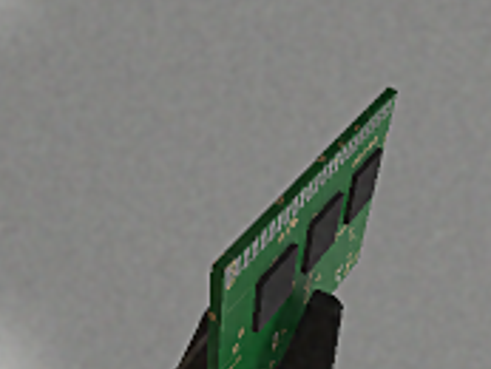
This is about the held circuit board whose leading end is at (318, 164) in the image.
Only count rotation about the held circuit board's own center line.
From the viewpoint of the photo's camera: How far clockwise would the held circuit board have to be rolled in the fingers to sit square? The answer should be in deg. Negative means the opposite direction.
-12
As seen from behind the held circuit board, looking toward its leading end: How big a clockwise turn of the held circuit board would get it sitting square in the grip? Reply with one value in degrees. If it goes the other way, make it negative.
12
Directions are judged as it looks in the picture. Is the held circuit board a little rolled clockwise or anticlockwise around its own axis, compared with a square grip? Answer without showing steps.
clockwise
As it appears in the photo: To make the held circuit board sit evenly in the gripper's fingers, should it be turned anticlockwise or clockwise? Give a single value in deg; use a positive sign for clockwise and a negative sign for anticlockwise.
-12
